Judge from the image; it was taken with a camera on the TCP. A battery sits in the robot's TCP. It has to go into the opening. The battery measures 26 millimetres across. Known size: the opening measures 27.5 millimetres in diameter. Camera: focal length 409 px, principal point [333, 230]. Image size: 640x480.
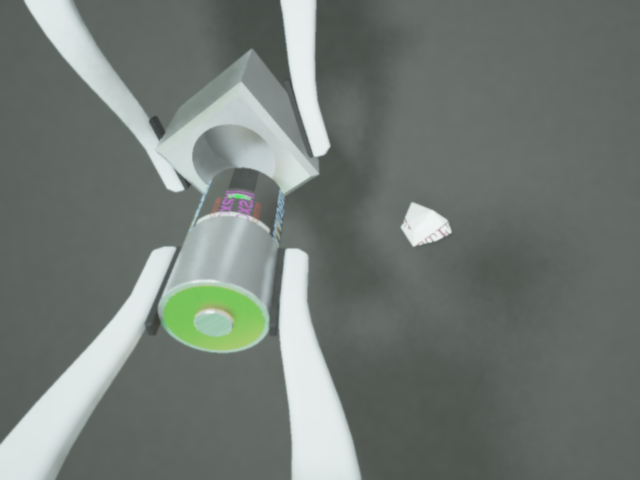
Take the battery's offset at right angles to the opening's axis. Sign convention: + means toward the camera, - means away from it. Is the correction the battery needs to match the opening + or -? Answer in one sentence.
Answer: The correction is +.
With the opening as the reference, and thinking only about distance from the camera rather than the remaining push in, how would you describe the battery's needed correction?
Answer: Closer to the camera
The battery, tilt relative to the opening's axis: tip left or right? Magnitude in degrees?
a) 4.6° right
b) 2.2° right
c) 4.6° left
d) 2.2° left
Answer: b
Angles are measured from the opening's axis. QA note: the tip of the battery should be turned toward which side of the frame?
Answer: Left
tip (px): [245, 201]
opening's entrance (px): [234, 162]
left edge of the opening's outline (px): [192, 152]
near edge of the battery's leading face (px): [253, 168]
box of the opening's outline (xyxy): [192, 124, 274, 196]
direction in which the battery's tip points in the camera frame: [-0.02, -0.62, 0.78]
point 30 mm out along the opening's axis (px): [220, 215]
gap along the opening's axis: 10.2 mm
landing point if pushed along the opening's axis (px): [248, 184]
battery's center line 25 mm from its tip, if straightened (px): [236, 251]
